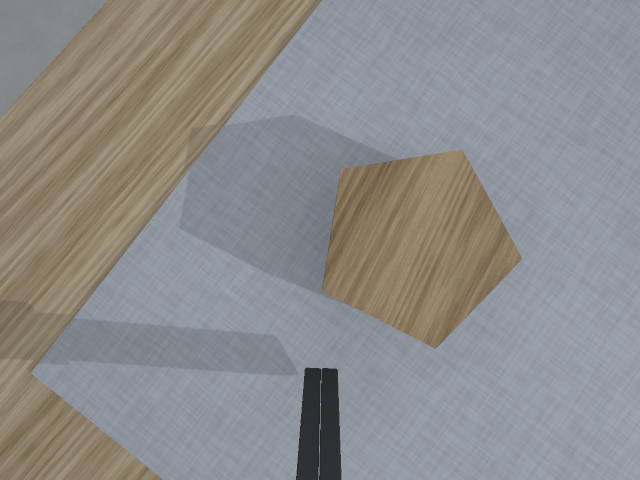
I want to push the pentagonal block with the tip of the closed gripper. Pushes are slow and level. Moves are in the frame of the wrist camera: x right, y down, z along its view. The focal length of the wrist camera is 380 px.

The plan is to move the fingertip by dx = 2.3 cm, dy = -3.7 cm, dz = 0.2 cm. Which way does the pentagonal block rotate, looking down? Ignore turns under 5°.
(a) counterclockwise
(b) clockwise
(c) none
c

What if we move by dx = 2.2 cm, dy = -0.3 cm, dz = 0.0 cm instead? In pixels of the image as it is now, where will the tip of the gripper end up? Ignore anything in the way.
(383, 372)
